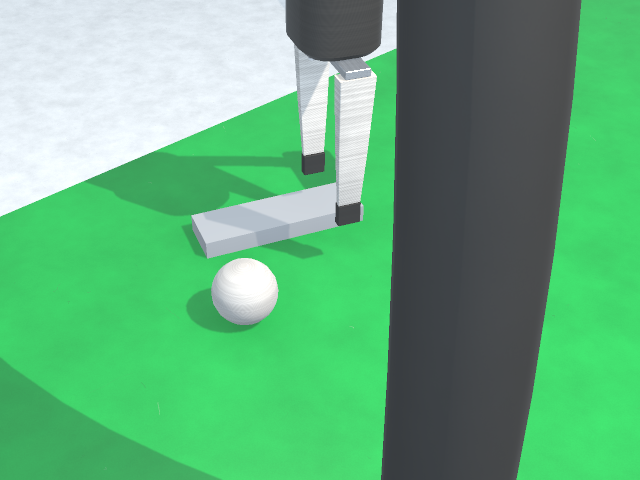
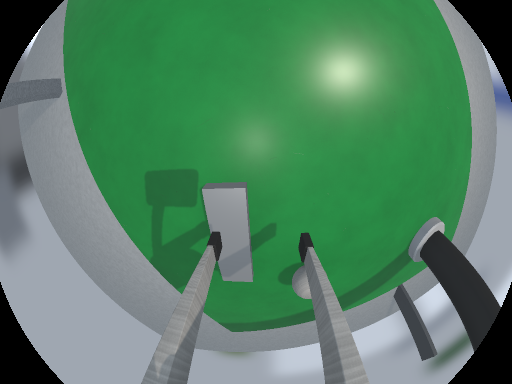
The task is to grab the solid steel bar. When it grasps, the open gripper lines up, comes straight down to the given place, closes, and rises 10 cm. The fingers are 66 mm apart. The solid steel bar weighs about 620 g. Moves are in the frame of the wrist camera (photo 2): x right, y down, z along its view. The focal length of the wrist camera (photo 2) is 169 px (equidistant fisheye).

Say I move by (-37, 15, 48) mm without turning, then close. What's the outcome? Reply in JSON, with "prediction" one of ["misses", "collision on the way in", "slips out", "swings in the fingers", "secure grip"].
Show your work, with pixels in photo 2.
Open fingertips: (199, 239) and (255, 242)
Their height above the table: 6 mm
Way in: clear.
The fingers overlap it by 9 mm from their tips.
Width at the pads: 40 mm
Once gripped, the pads press on it head-on.
Weight: about 620 g
Center of mass: (232, 241), 2 mm horizontally from the middle of where it's gripped
The pads can hold that.
Answer: {"prediction": "secure grip"}

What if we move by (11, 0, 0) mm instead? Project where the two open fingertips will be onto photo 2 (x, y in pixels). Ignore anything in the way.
(234, 240) and (311, 240)

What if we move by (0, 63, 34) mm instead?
(230, 283) and (288, 284)

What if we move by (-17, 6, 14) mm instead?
(207, 241) and (277, 243)

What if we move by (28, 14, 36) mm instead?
(254, 243) and (315, 242)
